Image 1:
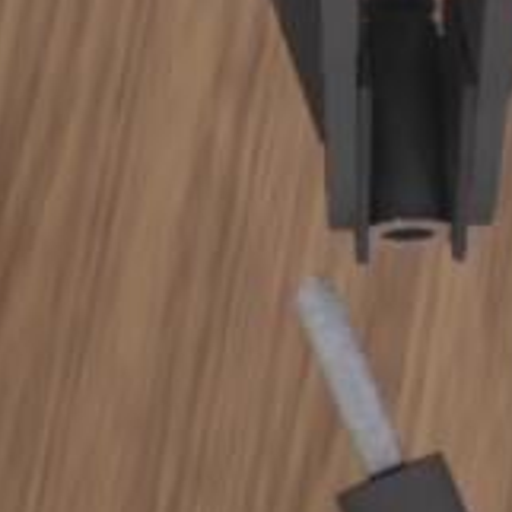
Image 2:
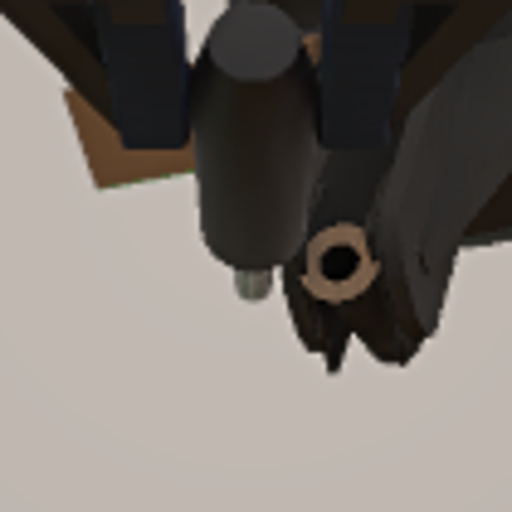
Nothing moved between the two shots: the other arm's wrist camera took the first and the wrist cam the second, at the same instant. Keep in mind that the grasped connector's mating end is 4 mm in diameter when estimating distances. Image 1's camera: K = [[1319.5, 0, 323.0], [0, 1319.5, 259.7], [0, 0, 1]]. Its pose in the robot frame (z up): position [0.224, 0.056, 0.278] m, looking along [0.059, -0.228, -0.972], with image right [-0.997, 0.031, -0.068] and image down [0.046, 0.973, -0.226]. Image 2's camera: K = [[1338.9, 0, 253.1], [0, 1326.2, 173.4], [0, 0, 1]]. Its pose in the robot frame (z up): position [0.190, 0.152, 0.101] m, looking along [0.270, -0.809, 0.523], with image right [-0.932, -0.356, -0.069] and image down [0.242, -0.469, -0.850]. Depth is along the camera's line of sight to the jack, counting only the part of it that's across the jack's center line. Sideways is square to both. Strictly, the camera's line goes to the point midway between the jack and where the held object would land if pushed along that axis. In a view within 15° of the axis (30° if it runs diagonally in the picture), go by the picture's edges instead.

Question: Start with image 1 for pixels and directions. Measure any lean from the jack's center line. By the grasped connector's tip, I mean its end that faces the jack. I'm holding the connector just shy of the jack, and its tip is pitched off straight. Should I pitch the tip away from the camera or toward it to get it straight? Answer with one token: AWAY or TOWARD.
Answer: AWAY
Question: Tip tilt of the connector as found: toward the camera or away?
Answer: As found, the tip is tilted 7° toward the camera.
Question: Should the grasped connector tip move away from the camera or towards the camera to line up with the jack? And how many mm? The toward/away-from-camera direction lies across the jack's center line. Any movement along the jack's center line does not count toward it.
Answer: Towards, 2 mm
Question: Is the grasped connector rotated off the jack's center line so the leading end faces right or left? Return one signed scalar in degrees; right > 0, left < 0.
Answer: -20
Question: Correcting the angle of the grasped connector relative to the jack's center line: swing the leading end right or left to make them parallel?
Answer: Right
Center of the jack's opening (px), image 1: [407, 234]
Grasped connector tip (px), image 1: [308, 280]
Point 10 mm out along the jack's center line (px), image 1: [413, 349]
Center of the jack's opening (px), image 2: [339, 262]
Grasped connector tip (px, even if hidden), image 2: [253, 286]
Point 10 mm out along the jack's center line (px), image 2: [309, 222]
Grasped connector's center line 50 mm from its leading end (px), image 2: [253, 58]
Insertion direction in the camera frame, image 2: [0.36, 0.47, 0.81]
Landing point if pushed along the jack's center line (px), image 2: [264, 297]
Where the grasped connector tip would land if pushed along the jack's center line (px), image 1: [307, 244]
